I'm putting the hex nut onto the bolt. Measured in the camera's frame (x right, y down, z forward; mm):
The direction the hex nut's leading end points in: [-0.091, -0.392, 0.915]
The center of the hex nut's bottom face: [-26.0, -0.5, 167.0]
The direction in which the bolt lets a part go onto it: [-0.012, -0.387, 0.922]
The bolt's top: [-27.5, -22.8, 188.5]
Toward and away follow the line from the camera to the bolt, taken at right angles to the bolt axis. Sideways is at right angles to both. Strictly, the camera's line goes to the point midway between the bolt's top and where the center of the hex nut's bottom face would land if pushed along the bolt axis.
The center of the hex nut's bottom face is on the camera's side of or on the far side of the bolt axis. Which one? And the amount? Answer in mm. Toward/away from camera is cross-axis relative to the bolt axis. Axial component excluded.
Far side, 11 mm
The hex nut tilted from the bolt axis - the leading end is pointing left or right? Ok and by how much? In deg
Left, 4 degrees
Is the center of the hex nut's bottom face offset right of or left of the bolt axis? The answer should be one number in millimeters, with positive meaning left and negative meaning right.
-6
